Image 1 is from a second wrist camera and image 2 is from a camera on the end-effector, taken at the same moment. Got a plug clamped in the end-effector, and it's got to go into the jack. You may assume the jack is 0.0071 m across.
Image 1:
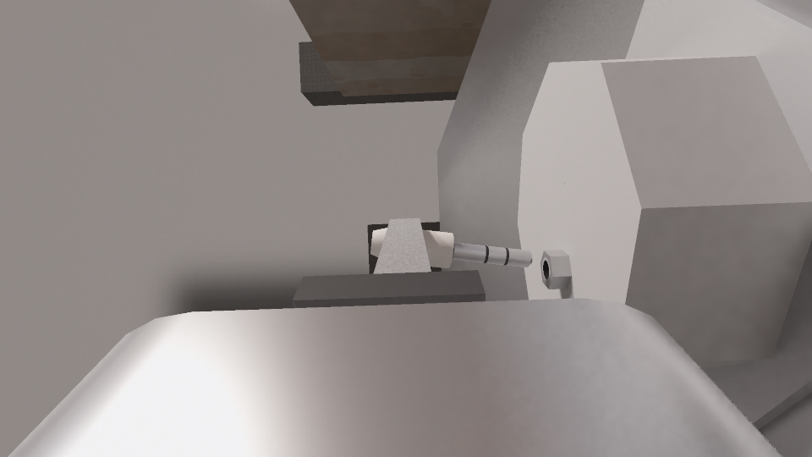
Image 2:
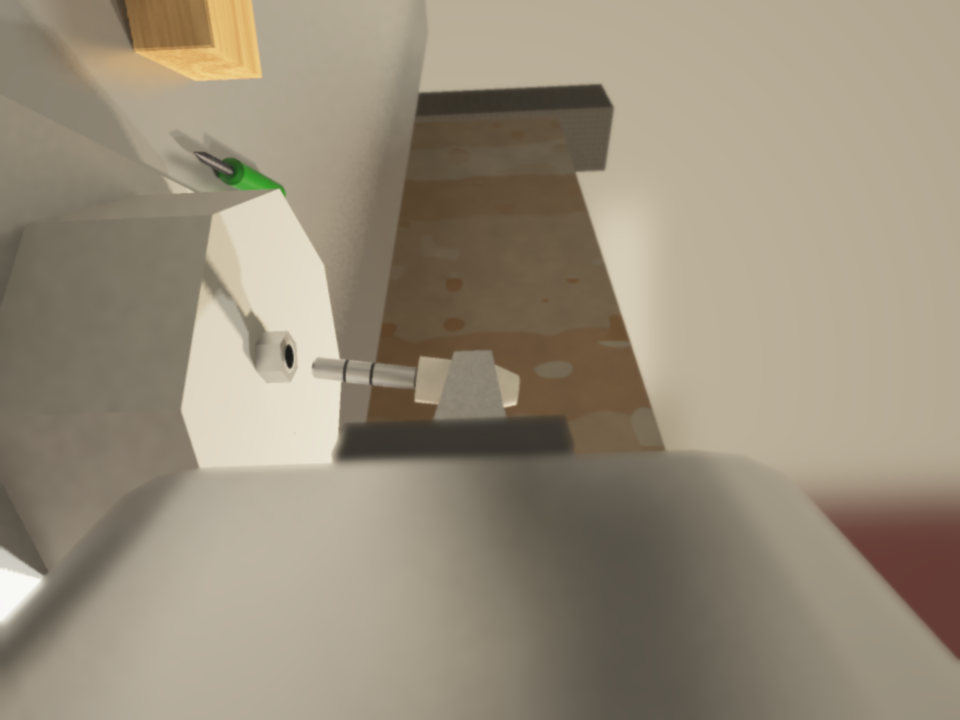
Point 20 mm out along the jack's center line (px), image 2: [360, 353]
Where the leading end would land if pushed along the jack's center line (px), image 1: [546, 258]
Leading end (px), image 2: [313, 367]
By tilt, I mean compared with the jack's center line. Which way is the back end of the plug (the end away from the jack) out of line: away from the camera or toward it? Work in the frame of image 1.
Toward it
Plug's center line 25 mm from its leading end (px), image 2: [400, 377]
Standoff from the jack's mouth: 5.9 mm
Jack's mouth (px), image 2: [289, 356]
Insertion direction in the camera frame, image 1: [1.00, -0.04, -0.02]
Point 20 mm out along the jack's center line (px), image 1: [492, 271]
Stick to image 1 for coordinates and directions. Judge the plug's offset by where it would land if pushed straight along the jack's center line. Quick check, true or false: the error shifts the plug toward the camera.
True
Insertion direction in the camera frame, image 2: [-1.00, 0.04, 0.02]
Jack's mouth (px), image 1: [546, 269]
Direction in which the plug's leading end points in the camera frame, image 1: [0.99, 0.11, 0.05]
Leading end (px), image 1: [530, 259]
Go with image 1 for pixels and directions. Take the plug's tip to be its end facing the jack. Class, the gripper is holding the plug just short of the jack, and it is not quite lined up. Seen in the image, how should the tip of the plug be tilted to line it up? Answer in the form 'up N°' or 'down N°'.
up 8°
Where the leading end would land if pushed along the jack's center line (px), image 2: [293, 368]
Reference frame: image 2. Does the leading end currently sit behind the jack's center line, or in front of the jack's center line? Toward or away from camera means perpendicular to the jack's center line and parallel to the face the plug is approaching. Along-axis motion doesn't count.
Behind
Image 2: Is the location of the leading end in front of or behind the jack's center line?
Behind
